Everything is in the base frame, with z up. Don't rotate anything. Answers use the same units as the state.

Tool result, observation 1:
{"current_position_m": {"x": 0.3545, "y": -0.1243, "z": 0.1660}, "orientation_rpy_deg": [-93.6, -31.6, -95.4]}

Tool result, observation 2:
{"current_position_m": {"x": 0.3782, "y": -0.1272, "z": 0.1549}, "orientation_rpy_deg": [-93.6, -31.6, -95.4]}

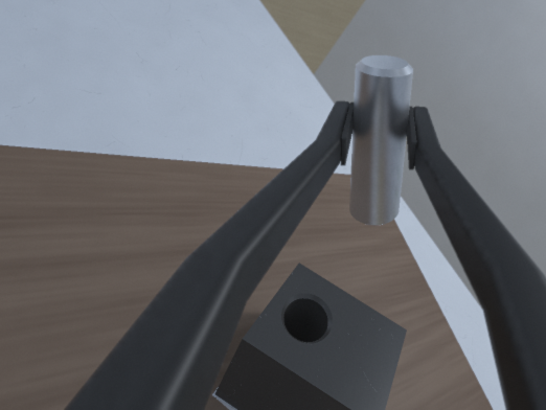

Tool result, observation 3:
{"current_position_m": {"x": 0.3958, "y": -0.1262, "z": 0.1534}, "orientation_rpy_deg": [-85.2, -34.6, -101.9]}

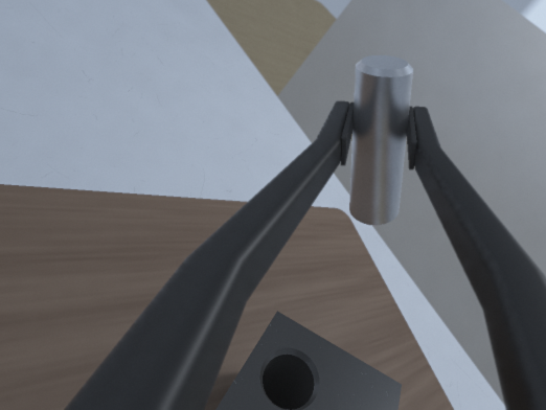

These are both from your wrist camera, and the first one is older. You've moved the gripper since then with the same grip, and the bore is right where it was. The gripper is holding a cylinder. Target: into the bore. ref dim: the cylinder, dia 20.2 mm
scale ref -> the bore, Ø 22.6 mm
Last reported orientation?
[-85.2, -34.6, -101.9]

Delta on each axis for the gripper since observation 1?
{"x": 0.0413, "y": -0.0019, "z": -0.0126}

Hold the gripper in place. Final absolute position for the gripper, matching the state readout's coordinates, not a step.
{"x": 0.3958, "y": -0.1262, "z": 0.1534}
